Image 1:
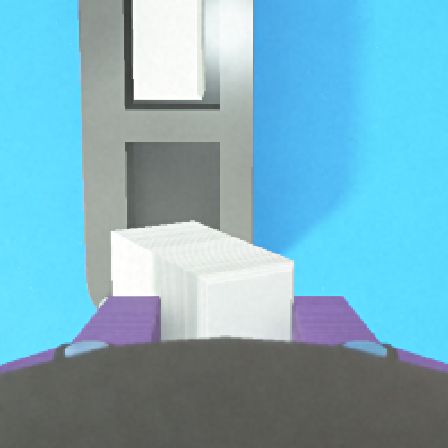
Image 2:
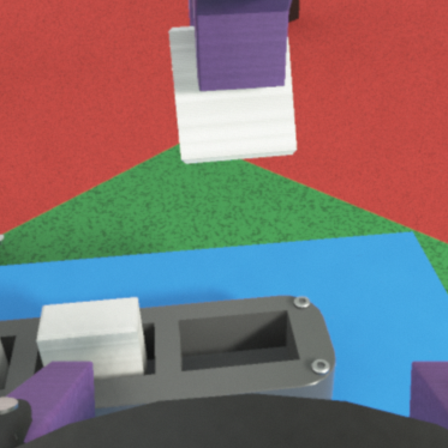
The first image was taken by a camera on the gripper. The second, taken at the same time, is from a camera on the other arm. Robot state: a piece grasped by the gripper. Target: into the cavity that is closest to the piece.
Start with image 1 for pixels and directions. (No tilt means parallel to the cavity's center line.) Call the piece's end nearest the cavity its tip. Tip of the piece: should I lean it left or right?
Right.
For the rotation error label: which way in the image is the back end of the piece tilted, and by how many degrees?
Right, 29°
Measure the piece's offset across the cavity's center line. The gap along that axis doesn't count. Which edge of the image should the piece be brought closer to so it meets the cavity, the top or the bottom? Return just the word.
top
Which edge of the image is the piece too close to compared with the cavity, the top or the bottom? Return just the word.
bottom
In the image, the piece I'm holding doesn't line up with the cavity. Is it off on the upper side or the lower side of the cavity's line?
lower
